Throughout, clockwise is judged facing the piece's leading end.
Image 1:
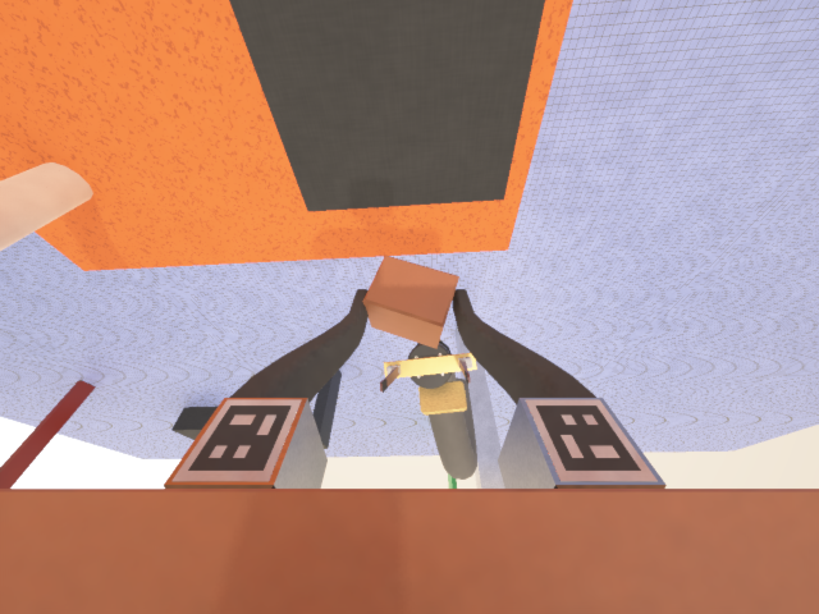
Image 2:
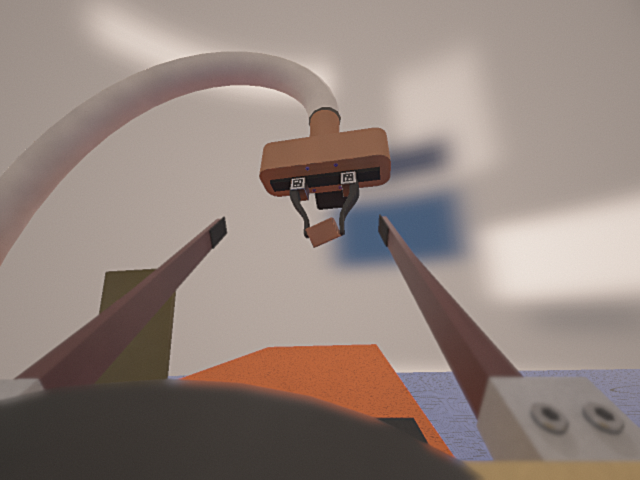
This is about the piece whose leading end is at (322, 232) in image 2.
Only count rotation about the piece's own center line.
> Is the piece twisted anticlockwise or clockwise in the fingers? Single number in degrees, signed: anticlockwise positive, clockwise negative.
+19
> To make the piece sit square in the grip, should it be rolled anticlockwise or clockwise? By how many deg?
19° clockwise
